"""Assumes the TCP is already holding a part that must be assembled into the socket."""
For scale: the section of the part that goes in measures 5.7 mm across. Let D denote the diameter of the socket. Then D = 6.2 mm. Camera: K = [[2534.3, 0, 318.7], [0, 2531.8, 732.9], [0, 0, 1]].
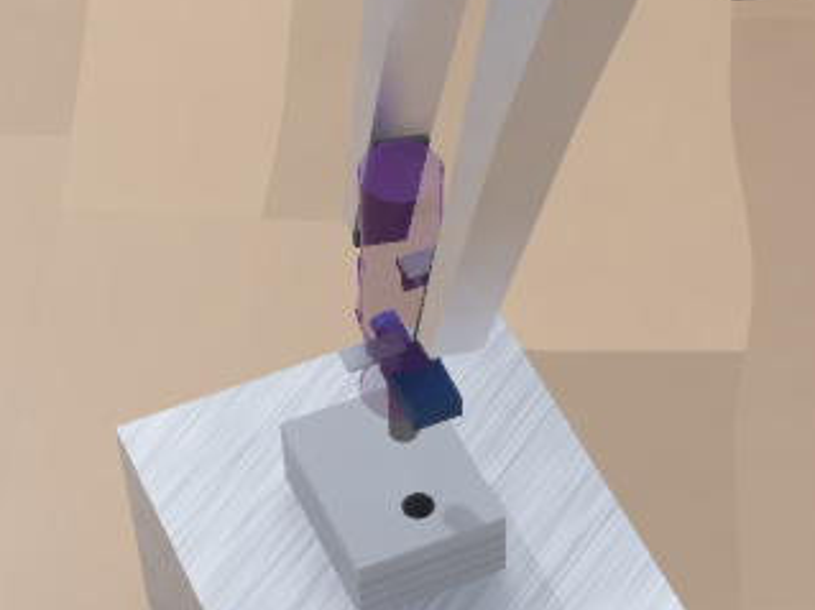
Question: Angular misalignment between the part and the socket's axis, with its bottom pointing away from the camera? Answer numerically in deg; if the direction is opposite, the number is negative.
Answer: 2
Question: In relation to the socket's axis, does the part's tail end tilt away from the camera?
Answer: No
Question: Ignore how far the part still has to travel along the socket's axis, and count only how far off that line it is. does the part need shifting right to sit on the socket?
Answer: yes
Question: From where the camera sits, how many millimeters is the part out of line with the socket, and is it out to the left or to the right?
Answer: 2.1 mm, to the left
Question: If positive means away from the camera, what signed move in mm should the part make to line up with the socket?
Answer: -8.8 mm
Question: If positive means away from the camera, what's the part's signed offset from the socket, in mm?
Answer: +8.8 mm
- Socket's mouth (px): x=418, y=505
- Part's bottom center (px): x=403, y=431
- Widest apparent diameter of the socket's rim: 33 px
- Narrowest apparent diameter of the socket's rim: 26 px
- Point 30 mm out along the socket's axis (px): x=414, y=398
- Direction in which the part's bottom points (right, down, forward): [0.04, 0.53, 0.85]
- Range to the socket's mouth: 47.5 cm
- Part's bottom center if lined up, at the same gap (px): x=416, y=467
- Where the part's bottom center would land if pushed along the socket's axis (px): x=405, y=470
